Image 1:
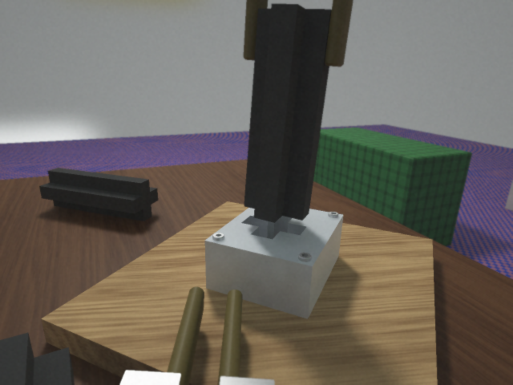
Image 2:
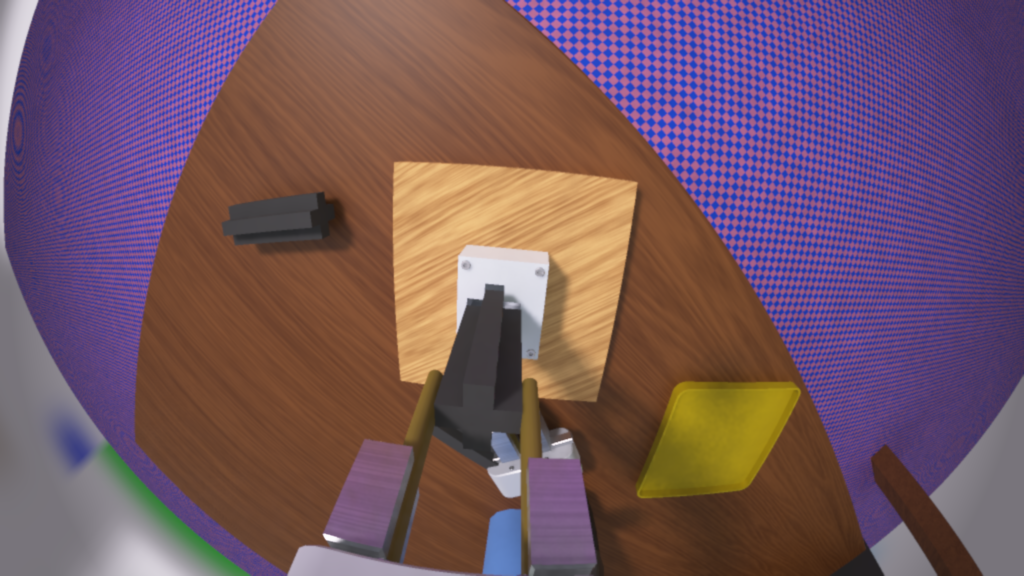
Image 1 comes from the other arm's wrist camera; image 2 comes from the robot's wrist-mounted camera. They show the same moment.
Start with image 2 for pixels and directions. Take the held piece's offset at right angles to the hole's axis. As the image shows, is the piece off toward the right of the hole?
Yes
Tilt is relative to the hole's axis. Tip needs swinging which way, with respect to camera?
Toward the camera.
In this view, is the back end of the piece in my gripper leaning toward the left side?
No
